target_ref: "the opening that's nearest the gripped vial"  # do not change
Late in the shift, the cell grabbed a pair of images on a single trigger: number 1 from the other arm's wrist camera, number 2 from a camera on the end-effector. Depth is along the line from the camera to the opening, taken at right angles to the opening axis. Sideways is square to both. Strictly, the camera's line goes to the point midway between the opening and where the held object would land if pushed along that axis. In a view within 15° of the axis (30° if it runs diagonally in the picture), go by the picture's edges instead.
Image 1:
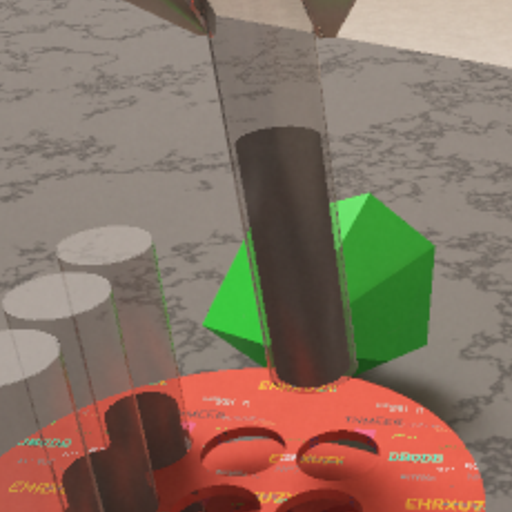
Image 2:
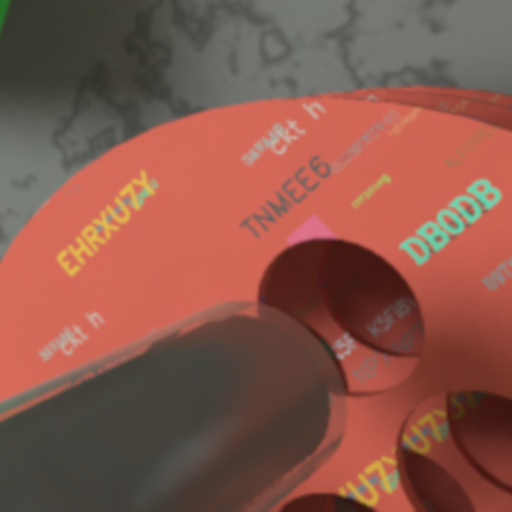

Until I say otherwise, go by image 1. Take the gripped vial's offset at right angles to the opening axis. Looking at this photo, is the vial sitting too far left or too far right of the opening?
It's sitting too far left.
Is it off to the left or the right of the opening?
left
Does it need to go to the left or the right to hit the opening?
right
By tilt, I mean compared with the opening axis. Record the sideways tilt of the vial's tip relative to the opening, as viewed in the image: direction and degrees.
Right, 2°
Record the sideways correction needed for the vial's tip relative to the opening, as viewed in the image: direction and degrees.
Left, 2°
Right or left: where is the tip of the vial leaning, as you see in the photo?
right
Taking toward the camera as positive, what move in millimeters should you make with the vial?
-1 mm
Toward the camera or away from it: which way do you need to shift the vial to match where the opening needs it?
Away
